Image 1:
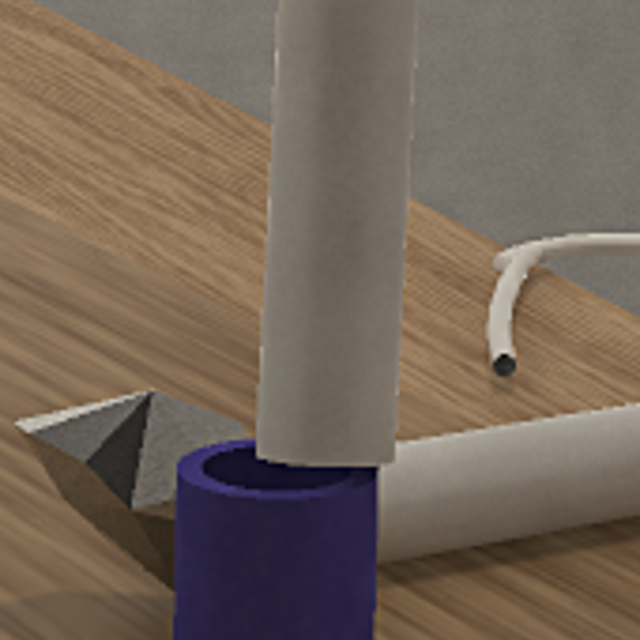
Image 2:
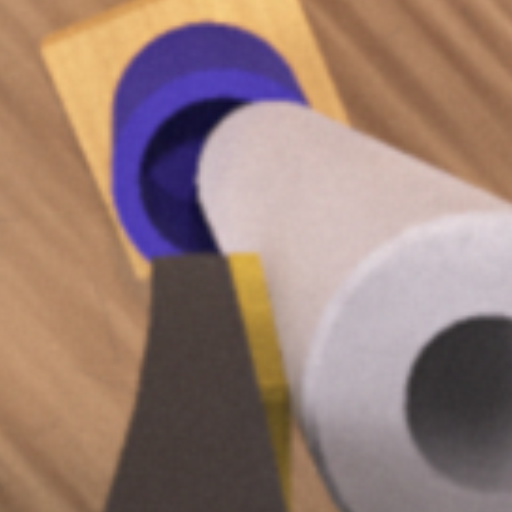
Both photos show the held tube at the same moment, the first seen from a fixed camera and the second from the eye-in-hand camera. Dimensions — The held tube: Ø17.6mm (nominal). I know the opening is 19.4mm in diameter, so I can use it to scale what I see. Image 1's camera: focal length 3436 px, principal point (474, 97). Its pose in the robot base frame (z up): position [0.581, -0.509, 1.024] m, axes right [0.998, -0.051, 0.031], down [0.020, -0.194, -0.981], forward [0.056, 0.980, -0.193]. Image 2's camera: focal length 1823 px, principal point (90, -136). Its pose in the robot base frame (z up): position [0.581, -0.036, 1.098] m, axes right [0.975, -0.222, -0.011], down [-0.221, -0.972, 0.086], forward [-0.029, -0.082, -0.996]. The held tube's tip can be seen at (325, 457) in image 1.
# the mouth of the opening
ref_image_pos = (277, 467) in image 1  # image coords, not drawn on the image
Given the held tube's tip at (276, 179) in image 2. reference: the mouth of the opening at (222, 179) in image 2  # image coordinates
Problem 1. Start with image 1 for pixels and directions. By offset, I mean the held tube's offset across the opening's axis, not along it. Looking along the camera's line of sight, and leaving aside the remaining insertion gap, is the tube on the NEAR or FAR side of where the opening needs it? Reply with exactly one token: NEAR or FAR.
NEAR

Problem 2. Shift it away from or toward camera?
Away

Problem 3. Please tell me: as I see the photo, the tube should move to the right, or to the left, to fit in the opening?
To the left

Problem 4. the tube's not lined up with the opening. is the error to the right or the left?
to the right

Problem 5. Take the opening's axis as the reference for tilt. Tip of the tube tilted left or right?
Left

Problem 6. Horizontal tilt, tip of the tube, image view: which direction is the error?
Left

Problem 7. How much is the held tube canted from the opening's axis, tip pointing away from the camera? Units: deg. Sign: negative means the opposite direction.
-10

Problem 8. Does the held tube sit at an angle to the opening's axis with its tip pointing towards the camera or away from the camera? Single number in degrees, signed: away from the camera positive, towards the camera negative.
-10

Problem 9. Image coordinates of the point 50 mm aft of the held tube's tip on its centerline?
(345, 61)

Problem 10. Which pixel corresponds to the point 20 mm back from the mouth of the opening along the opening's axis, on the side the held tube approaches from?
(281, 314)

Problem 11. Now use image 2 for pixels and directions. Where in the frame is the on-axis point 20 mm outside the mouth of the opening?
(234, 229)

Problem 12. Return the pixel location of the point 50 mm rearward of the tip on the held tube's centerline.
(324, 229)

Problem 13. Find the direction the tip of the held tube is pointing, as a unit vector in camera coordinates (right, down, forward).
[0.02, 0.09, 1.00]

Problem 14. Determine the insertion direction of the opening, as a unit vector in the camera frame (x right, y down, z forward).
[0.01, -0.09, 1.00]

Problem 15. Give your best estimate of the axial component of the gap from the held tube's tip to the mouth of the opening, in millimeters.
1.7 mm

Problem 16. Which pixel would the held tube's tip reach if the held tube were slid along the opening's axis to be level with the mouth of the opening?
(274, 175)

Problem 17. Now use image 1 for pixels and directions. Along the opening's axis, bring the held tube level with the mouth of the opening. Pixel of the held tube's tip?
(324, 470)

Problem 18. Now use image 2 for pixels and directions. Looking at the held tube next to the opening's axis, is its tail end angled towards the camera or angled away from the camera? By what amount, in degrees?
towards, 10°

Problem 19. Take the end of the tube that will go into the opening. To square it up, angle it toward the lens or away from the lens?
Toward the lens
